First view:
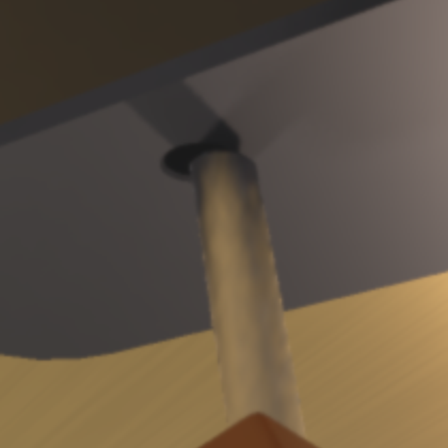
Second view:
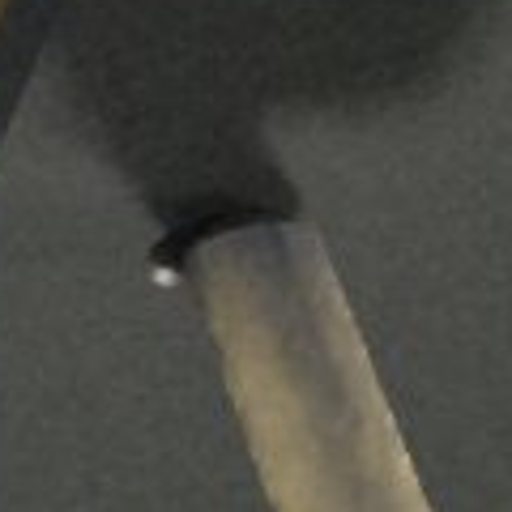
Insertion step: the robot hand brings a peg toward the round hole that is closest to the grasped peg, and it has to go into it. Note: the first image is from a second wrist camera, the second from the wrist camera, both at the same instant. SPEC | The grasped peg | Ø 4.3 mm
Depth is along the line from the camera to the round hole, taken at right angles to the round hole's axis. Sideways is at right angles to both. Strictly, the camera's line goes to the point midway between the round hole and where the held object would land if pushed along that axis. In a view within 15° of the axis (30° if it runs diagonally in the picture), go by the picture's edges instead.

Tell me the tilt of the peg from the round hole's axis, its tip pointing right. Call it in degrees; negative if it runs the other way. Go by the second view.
1
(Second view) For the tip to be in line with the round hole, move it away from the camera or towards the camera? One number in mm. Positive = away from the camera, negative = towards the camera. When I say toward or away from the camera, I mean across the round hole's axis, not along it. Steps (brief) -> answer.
The second view: tip at [242, 231], round hole at [221, 248]
The first view: tip at [221, 159], round hole at [198, 162]
Let g be the gap along the axis, d the offset away from the second view's camera, and s the offset to the right in the second view
s ≈ 0.8 mm
In the second view it looks -0.3 mm out along the axis: 0.91 g + 0.42 d = -0.3
In the first view it looks 1.6 mm across the axis (right is positive): -0.66 d + 0.75 s = 1.6
Solving: g = 0.4 mm, d = -1.5 mm
Final answer: 1.5
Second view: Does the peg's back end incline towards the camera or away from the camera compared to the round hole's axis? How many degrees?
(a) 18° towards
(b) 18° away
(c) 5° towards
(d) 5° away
d
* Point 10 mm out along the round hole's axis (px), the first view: [229, 288]
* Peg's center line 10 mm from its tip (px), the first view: [243, 291]
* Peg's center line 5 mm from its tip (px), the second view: [299, 378]
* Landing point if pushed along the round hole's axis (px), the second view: [239, 223]
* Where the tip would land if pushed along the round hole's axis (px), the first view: [221, 156]
